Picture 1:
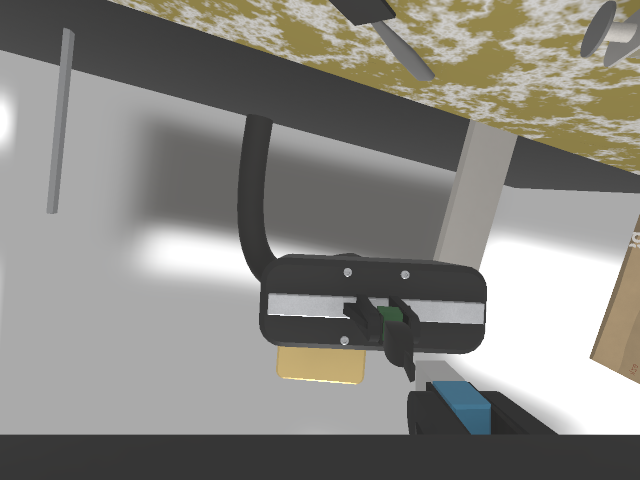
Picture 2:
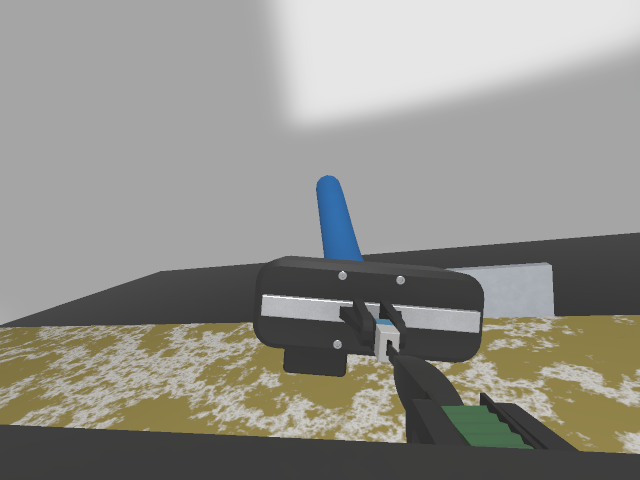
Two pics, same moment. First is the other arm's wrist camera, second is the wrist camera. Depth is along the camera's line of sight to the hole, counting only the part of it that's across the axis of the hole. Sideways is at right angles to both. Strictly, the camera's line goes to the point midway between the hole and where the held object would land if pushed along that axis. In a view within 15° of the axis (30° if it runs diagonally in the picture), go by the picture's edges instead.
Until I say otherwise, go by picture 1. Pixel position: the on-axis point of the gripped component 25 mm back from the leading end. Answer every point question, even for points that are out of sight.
(399, 345)

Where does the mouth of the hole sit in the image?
(429, 382)

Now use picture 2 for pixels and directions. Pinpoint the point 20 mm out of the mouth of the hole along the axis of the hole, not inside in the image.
(400, 367)

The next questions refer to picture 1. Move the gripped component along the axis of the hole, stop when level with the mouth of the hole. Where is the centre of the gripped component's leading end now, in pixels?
(423, 388)

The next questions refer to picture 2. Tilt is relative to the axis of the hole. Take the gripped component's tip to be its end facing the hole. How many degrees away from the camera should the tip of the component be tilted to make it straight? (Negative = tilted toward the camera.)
3°

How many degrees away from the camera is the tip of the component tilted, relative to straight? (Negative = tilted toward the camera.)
-3°

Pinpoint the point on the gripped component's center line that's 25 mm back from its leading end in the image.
(415, 381)

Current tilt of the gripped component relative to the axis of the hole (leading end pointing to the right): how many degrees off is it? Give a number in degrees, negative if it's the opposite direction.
-5

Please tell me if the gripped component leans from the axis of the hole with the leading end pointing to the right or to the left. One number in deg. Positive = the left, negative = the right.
5

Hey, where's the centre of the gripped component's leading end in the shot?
(390, 351)

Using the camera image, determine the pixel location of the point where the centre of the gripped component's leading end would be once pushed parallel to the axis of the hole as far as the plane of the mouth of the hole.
(385, 343)

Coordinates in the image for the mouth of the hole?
(389, 347)

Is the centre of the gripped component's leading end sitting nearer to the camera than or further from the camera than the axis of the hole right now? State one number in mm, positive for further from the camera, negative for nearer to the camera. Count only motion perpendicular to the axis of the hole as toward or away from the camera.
-2.1

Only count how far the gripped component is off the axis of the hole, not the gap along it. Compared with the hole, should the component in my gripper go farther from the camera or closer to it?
It should go farther from the camera.

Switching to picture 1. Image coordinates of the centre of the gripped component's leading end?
(412, 373)

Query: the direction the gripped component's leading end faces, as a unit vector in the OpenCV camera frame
[-0.09, 0.00, -1.00]

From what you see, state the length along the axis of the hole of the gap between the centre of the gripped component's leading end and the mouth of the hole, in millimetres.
9.7 mm
